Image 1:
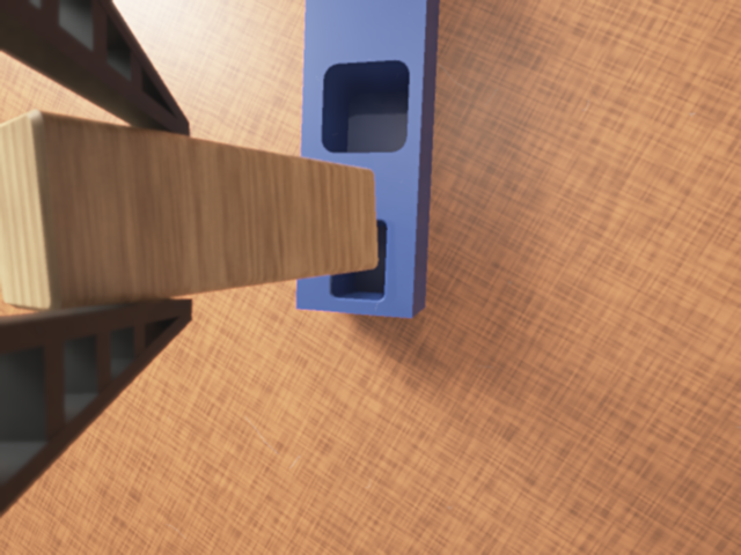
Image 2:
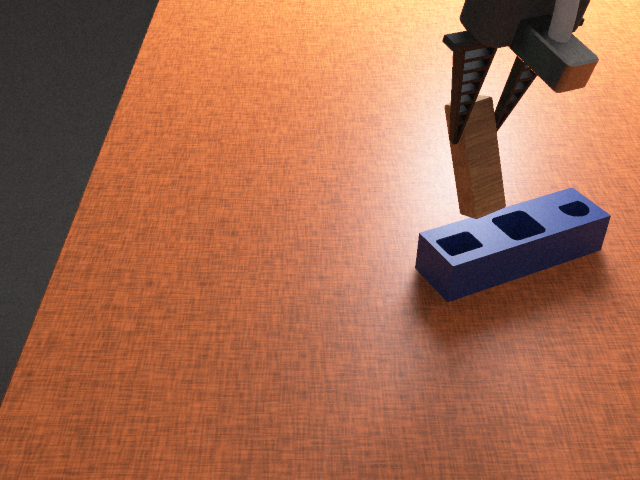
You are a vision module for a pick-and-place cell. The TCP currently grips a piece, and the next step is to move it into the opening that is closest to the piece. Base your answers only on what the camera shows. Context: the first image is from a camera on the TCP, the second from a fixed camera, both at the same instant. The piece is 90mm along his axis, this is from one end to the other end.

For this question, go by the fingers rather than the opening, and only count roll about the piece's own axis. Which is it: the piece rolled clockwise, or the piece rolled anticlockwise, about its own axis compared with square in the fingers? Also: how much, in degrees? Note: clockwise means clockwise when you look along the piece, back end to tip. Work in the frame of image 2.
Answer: Clockwise, 2 degrees

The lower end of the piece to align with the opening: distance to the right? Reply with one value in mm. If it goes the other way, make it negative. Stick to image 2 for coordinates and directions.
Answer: -14.4

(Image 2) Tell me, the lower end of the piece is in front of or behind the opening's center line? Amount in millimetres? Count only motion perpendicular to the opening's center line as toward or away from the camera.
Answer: Behind, 4.1 mm

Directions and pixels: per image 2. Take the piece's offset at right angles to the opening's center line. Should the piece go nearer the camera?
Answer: Yes

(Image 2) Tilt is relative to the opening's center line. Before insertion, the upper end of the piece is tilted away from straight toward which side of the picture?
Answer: Left

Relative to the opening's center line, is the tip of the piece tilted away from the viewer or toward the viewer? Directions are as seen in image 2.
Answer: Toward

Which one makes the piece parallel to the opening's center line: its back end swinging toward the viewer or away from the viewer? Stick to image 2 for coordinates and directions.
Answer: Toward

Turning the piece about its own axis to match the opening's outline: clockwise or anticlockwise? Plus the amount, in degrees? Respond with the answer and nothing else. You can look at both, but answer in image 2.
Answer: Clockwise, 3 degrees

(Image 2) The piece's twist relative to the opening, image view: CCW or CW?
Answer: CCW
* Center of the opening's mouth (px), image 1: [358, 260]
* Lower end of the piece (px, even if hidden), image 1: [350, 220]
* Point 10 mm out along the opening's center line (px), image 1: [351, 260]
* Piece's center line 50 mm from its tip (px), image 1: [223, 219]
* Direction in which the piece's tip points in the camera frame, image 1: [0.55, -0.10, 0.83]
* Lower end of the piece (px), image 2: [483, 210]
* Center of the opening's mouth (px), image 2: [459, 243]
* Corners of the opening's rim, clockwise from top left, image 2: [435, 240], [467, 231], [483, 245], [451, 256]
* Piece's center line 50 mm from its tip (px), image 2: [474, 151]
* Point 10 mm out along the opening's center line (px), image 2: [460, 233]
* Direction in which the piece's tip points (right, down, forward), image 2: [0.20, 0.92, 0.35]
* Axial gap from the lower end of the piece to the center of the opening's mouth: 32.4 mm
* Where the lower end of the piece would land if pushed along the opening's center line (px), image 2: [477, 243]
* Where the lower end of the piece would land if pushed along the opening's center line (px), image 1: [374, 227]
